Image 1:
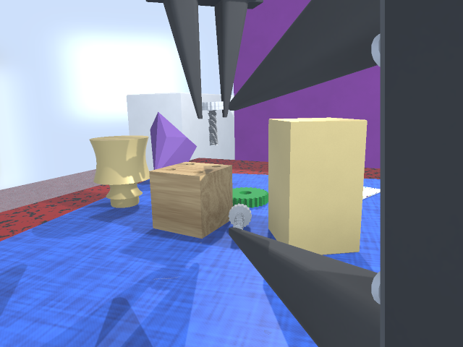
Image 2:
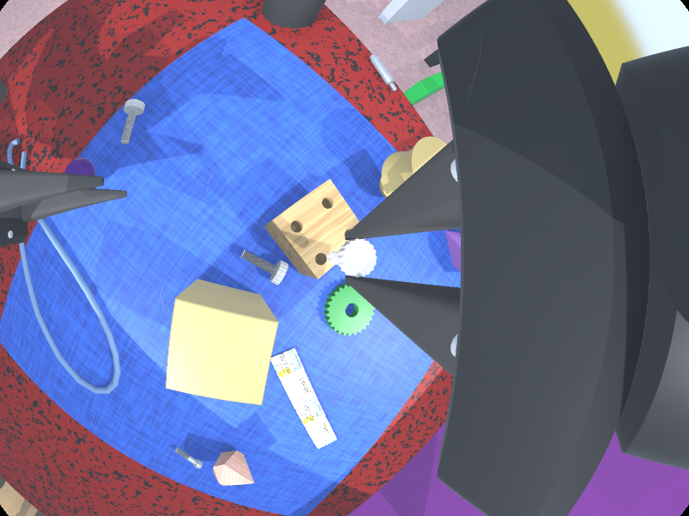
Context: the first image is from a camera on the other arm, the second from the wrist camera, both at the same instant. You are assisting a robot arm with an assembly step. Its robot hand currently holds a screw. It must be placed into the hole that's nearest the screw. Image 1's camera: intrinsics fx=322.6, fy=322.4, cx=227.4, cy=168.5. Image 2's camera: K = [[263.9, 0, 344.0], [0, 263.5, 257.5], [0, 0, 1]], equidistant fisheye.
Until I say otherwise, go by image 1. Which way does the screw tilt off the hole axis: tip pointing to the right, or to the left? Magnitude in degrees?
right, 1°
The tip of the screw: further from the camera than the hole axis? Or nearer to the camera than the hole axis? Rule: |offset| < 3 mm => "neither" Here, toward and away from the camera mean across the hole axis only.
neither
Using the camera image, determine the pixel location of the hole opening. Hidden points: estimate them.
(216, 166)
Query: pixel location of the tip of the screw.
(214, 145)
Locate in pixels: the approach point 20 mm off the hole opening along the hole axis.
(215, 143)
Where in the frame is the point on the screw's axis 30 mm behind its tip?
(212, 109)
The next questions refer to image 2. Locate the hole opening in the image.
(320, 259)
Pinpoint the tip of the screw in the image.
(332, 257)
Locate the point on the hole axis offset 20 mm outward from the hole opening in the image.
(331, 260)
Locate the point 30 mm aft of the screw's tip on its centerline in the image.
(354, 257)
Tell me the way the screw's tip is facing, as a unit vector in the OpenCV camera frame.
[-0.41, 0.00, 0.91]
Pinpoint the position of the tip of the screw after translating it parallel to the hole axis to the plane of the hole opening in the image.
(322, 257)
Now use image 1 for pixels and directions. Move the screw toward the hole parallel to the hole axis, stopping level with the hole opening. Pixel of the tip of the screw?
(214, 166)
